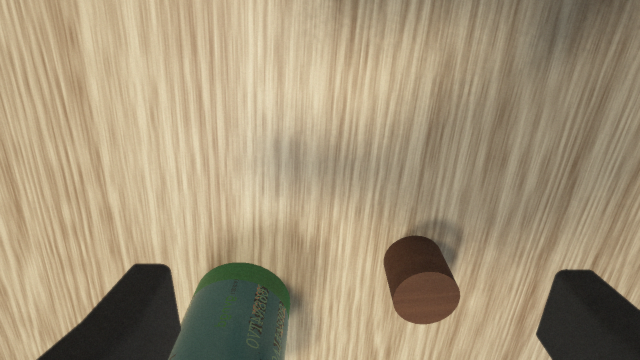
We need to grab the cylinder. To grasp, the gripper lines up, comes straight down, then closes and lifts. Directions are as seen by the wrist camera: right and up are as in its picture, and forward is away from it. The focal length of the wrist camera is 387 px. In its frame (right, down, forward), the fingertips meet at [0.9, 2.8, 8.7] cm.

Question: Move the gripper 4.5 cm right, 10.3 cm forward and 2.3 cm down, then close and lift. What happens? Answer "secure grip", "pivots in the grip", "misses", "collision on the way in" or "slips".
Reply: secure grip

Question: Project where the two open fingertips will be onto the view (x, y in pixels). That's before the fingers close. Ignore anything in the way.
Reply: [346, 281] and [514, 283]
